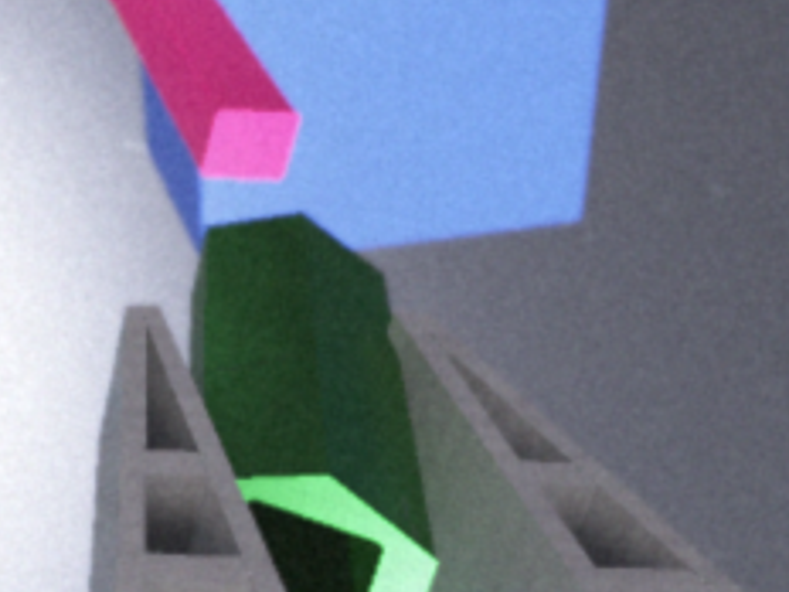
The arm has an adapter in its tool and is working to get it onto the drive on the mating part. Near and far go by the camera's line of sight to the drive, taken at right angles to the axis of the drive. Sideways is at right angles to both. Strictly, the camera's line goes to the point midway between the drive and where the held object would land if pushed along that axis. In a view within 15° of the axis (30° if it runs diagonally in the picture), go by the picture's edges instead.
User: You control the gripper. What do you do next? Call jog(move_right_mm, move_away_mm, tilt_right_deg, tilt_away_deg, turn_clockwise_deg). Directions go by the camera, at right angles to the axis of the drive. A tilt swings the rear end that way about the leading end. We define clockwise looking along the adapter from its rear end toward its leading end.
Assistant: jog(4.3, -3.3, 17, 14, 1)
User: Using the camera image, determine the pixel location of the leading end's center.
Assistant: (283, 282)
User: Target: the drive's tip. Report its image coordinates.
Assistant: (250, 145)
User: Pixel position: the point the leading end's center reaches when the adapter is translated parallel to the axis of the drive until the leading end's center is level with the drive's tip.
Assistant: (226, 179)
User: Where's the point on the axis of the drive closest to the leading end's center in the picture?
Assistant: (311, 245)
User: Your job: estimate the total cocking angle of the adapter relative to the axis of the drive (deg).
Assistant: 21 deg
